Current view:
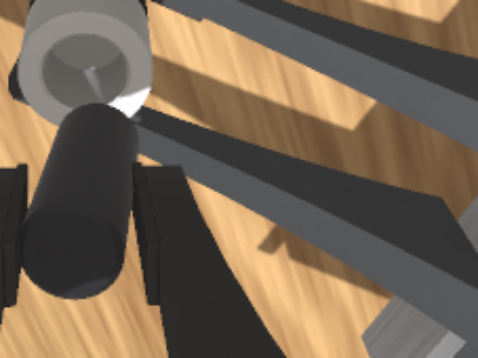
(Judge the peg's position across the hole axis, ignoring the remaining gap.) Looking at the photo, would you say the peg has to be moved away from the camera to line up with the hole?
No
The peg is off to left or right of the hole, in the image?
Right
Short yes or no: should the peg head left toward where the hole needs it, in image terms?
Yes
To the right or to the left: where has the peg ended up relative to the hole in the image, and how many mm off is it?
To the right, 2.7 mm
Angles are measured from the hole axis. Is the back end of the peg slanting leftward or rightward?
It slants leftward.
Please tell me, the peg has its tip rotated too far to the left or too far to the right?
Too far to the right.
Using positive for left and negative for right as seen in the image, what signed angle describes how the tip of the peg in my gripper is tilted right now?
-5°
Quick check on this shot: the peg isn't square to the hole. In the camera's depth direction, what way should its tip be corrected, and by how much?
Toward the camera, 10°
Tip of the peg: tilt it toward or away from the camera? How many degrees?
Toward, 10°
